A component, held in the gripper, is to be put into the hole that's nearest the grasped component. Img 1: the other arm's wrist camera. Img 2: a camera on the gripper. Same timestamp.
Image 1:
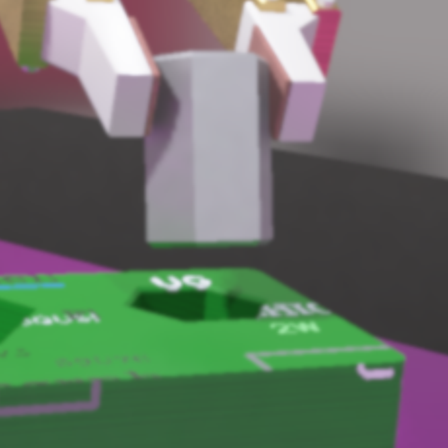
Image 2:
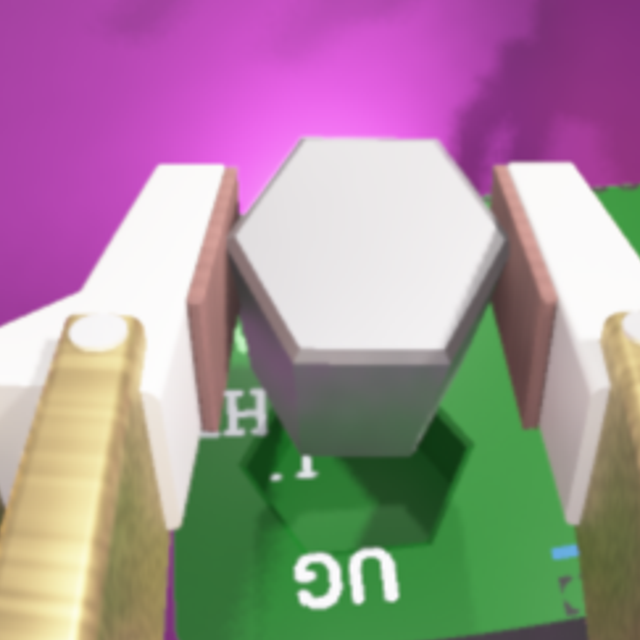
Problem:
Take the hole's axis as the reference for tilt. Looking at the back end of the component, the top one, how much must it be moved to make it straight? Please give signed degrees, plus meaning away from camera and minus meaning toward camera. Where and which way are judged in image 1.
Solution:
-11°
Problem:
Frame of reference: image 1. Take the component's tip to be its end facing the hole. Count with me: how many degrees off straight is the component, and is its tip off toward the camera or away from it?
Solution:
11 degrees, toward the camera.
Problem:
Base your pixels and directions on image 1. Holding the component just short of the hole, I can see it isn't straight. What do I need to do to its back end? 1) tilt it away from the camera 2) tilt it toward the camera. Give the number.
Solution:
2
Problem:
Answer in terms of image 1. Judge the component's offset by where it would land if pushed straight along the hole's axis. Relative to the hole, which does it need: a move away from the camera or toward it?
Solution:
away
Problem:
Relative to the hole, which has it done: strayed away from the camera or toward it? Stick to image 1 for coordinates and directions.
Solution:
toward
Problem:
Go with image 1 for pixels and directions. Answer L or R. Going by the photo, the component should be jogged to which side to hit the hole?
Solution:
L
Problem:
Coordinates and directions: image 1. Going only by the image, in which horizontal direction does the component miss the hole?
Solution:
Rightward
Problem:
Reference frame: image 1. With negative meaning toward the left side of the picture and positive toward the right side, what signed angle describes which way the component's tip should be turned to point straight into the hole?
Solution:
-5°
